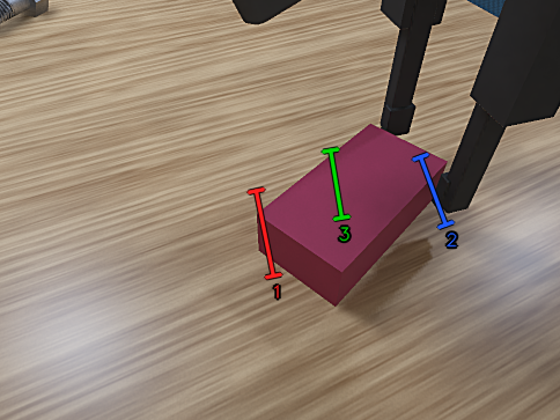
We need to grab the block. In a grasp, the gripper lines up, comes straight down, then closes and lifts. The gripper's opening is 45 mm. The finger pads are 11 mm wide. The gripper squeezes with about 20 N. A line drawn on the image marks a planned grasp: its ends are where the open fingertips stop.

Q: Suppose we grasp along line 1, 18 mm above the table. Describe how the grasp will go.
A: It slips out as the fingers close.
